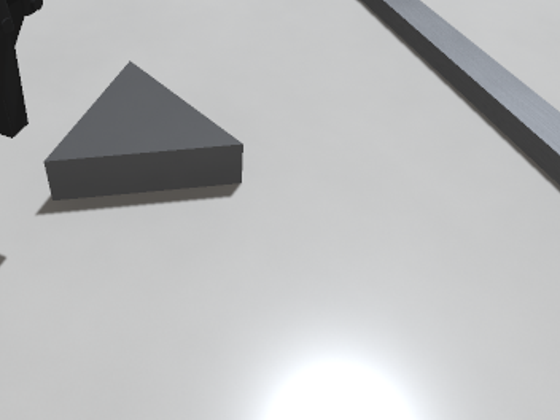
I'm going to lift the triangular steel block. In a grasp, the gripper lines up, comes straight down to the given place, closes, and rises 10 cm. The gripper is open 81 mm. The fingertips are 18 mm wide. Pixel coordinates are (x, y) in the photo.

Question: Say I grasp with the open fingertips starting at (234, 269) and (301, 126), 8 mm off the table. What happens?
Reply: The fingers miss it, and close on air.
